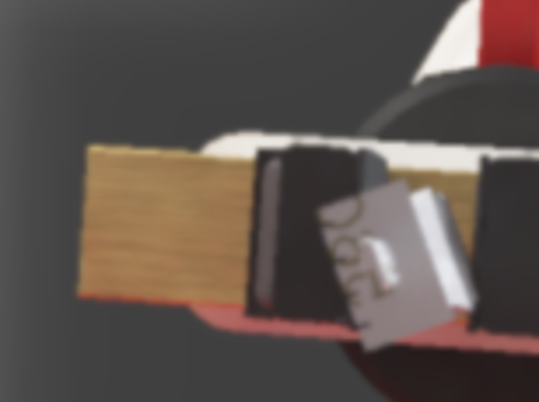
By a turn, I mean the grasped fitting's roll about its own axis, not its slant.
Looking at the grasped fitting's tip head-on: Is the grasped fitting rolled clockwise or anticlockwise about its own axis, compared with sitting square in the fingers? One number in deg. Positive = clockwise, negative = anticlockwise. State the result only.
-24

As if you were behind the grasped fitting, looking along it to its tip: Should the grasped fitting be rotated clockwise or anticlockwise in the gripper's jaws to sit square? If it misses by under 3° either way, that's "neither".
anticlockwise

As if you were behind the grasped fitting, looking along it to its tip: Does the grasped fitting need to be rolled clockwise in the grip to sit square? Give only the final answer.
no

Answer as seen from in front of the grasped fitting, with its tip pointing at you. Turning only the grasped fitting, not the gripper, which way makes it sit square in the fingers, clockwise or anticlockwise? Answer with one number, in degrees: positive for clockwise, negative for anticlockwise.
24
